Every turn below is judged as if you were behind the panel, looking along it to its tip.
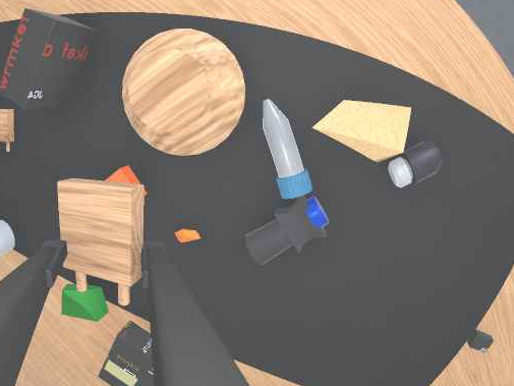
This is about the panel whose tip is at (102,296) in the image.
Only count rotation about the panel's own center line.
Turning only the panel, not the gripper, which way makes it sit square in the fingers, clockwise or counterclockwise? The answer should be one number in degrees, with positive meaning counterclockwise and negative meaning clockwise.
+29.3
